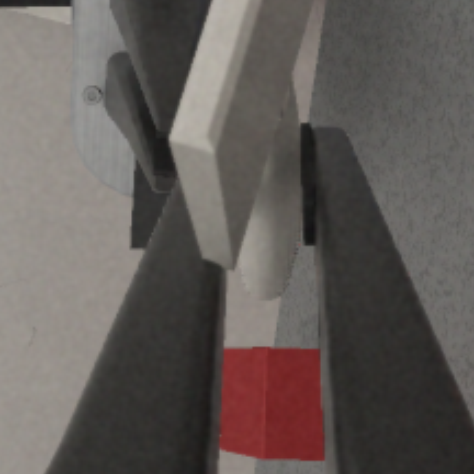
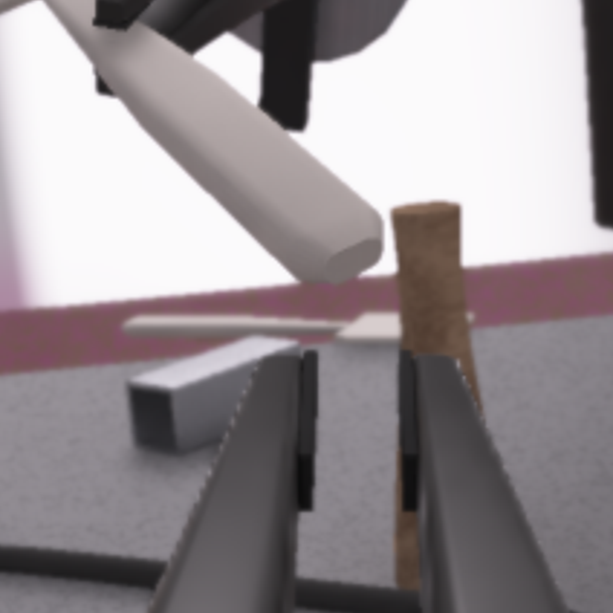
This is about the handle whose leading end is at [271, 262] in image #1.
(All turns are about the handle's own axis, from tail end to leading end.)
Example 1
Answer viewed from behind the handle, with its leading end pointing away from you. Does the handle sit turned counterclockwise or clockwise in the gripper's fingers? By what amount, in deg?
clockwise, 16°
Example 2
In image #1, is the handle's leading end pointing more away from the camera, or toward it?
away
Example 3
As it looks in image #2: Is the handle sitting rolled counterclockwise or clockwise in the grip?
counterclockwise
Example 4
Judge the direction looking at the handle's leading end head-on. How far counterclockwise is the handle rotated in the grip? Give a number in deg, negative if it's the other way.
16
